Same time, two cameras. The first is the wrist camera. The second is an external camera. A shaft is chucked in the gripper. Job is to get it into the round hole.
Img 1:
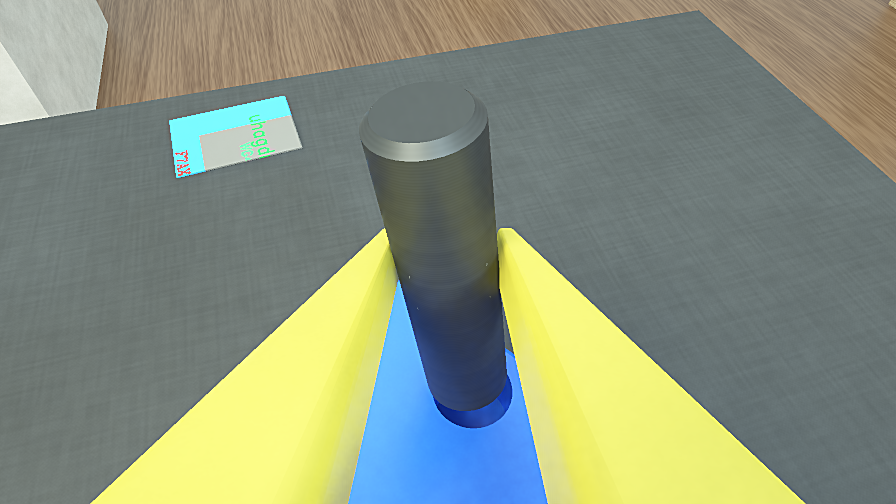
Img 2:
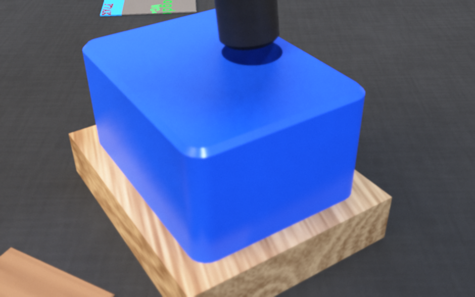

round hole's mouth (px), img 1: [472, 389]
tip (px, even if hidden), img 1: [467, 377]
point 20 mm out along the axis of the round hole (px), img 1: [475, 353]
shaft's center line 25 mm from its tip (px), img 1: [458, 324]
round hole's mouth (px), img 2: [252, 51]
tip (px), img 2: [249, 41]
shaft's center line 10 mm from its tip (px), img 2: [247, 14]
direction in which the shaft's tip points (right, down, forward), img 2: [0.10, 0.86, 0.50]
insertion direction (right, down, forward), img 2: [0.01, 0.81, 0.58]
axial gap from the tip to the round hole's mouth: 3 mm
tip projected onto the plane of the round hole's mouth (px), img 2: [249, 48]
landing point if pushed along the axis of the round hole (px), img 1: [467, 382]
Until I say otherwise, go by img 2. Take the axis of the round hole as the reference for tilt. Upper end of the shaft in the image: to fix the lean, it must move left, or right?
right
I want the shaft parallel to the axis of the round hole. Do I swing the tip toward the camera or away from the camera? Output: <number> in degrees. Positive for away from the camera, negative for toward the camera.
5
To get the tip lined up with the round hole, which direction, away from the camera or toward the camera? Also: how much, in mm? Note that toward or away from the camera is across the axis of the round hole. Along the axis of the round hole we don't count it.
2 mm toward
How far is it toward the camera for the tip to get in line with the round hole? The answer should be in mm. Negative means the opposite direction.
2
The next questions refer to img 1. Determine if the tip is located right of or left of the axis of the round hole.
left
